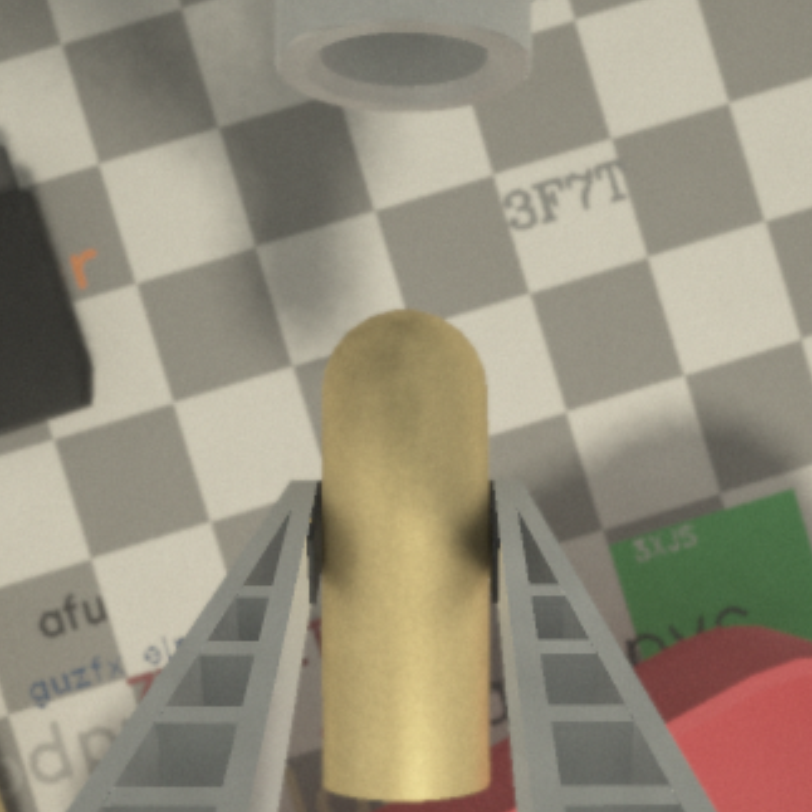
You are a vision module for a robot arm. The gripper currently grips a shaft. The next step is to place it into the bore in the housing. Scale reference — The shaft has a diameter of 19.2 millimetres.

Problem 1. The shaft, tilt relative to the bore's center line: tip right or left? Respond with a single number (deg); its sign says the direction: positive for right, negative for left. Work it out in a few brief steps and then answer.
Tip at (404, 311)
50 mm back along its center line: (406, 745)
If it were straight, that would be at (406, 745)
The difference has a component of 0.0 px left
At about 8.69 px/mm, that's 0.0 / 8.69 = 0.0 mm
Its rear end leans asin(0.0 / 50) = 0° that way
=> 0

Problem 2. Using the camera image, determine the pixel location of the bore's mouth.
(403, 71)

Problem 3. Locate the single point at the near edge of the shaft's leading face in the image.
(404, 309)

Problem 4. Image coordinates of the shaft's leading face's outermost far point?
(404, 314)

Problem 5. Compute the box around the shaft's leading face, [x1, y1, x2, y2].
[388, 309, 421, 314]

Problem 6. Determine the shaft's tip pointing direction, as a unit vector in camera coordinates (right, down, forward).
[0.00, -1.00, 0.01]

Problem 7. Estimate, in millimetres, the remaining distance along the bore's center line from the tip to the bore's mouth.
27.8 mm

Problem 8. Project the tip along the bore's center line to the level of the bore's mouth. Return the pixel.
(403, 71)
